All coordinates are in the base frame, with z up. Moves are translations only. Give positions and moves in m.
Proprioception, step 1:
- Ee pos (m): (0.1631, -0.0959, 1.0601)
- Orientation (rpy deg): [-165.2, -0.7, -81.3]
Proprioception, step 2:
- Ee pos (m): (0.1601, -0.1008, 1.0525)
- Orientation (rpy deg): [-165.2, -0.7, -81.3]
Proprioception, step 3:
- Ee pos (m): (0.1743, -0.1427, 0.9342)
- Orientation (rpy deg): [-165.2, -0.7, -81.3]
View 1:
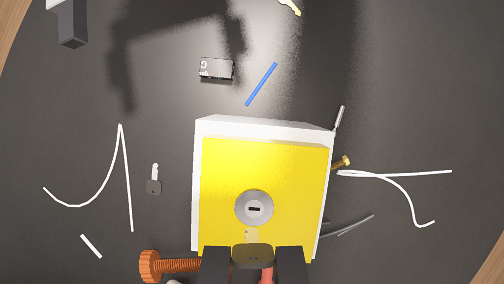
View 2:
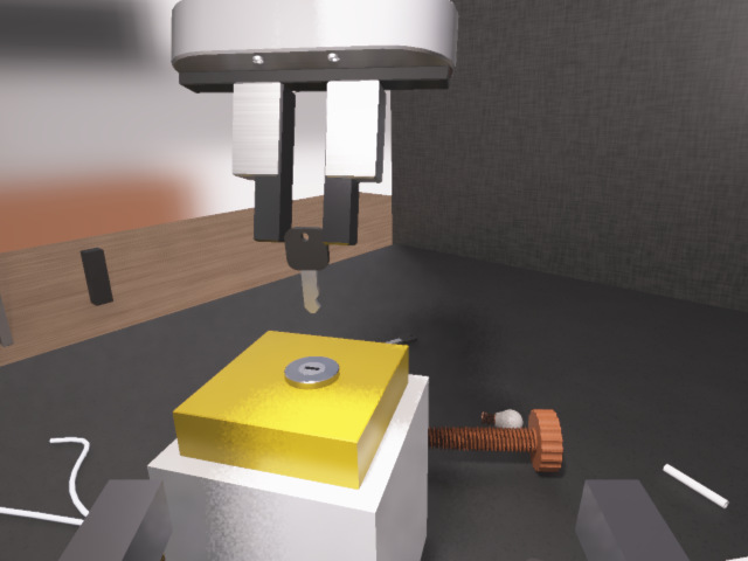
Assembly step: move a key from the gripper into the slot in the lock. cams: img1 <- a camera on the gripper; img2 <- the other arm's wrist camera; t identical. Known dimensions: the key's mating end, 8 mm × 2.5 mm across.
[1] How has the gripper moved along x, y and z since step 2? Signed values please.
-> (0.0142, -0.0419, -0.1183)
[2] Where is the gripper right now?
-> (0.1743, -0.1427, 0.9342)
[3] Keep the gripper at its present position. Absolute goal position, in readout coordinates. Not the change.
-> (0.1743, -0.1427, 0.9342)
